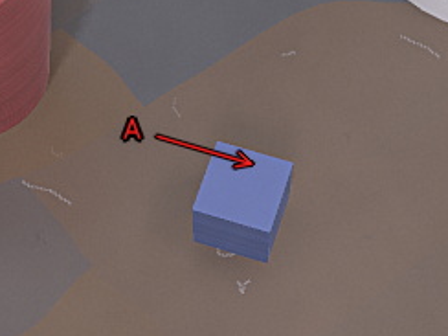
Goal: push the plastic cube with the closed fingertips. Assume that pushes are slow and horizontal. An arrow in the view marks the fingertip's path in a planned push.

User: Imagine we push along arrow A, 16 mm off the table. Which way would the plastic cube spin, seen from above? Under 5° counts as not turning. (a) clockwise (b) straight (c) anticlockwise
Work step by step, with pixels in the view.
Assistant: The push goes from (157, 136) to (251, 163).
In the view, it goes mostly right.
The center of mass is at (242, 202). Projected to the push's height, it's at (242, 197).
The push's line passes above the center of mass.
Pushing right, above the center of mass, turns it clockwise.
Answer: a
